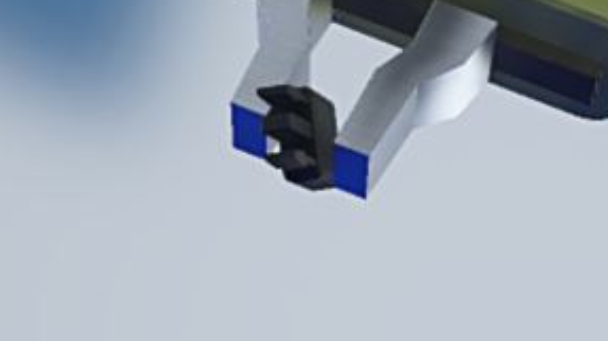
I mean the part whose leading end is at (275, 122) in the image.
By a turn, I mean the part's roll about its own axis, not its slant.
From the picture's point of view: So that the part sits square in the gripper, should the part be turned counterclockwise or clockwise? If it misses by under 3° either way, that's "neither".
clockwise

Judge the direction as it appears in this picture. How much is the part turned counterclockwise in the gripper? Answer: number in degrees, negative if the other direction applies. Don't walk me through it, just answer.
28

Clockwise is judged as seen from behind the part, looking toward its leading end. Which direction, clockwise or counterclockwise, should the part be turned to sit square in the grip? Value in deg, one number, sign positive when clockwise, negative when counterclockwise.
-28
